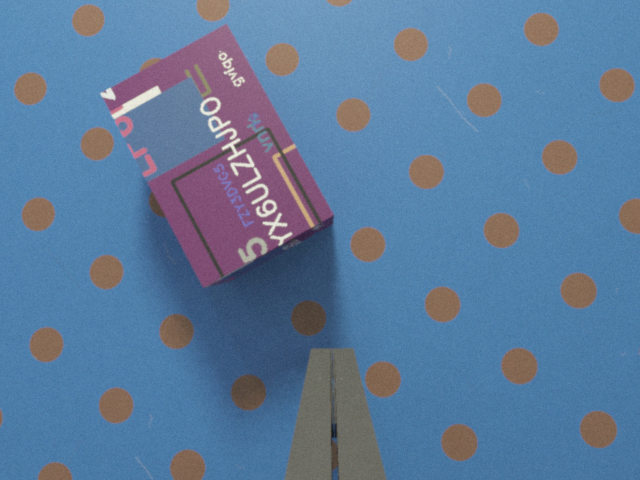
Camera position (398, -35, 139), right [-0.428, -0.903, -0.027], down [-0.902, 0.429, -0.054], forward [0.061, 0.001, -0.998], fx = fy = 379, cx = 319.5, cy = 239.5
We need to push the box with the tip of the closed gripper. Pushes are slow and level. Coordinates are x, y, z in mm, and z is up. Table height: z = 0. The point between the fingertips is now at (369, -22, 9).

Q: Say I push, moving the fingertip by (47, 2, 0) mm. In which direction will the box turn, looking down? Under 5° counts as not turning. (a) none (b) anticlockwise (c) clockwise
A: a

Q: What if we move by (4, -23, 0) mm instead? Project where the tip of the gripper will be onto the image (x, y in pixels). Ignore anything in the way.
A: (389, 315)

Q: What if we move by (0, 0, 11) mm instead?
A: (332, 363)

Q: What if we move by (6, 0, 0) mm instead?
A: (324, 337)

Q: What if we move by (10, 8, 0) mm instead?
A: (299, 336)
